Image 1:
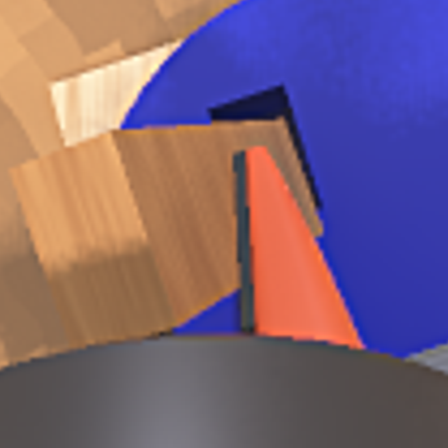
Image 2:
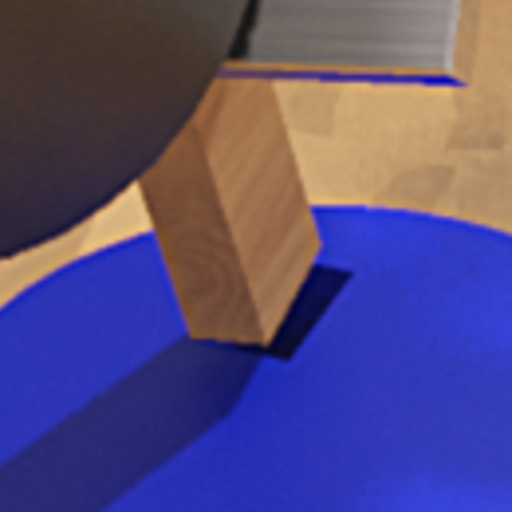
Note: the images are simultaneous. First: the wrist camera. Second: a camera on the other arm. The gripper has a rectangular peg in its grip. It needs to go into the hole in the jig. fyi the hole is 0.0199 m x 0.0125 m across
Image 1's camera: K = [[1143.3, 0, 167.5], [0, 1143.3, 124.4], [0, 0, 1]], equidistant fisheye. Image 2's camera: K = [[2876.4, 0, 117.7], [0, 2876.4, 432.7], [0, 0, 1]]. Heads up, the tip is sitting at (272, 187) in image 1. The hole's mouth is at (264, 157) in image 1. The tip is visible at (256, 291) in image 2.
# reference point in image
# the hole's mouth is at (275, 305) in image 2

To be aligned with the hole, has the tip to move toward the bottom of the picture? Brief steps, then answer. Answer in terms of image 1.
Tip at (272, 187), hole at (264, 157)
Gap along the axis ≈ 5.8 mm
Pushed straight in, it lands at (276, 191)
Its miss has a component of 34.5 px toward the bottom of the picture
Scale that way ≈ 6.56 px/mm
Offset = 34.5 / 6.56 = 5.3 mm
Answer: no
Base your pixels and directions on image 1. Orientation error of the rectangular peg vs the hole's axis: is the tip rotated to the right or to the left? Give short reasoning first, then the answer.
Tip at (272, 187)
50 mm back along its center line: (169, 221)
If it were straight, that would be at (215, 128)
The difference has a component of 48.3 px to the left
At about 9.52 px/mm, that's 48.3 / 9.52 = 5.1 mm
Its rear end leans asin(5.1 / 50) = 6° that way, so its tip points to the right
Answer: right
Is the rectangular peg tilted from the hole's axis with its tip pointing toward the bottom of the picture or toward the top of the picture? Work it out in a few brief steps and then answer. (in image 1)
Tip at (272, 187)
50 mm back along its center line: (169, 221)
If it were straight, that would be at (215, 128)
The difference has a component of 89.8 px toward the bottom of the picture
At about 9.59 px/mm, that's 89.8 / 9.59 = 9.4 mm
Its rear end leans asin(9.4 / 50) = 11° that way, so its tip points toward the top of the picture
Answer: up
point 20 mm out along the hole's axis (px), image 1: (245, 136)
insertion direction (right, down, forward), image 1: [0.20, 0.17, 0.96]
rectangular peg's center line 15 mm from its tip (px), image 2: (224, 192)
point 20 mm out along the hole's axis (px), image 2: (268, 164)
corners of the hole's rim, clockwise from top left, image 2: (262, 251), (355, 271), (289, 361), (193, 339)
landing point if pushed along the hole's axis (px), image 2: (258, 330)
